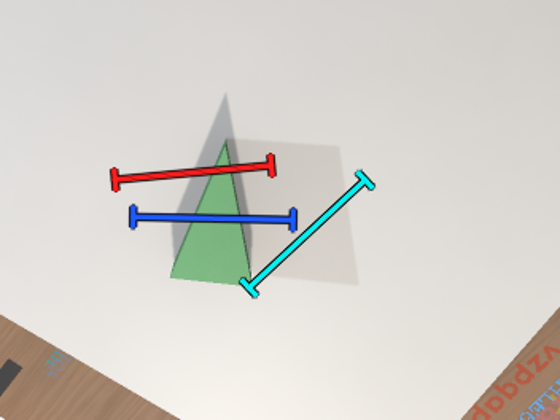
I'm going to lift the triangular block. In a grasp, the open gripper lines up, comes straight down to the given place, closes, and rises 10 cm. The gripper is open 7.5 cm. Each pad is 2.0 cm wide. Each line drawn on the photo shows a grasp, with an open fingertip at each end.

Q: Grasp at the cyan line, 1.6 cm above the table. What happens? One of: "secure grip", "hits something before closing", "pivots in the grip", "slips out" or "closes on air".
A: hits something before closing
